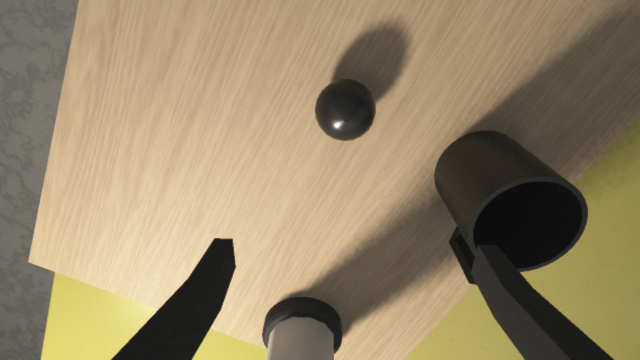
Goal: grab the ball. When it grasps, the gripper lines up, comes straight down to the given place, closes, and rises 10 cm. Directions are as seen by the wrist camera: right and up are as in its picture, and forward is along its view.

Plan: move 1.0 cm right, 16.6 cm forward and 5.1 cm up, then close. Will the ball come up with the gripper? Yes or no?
No
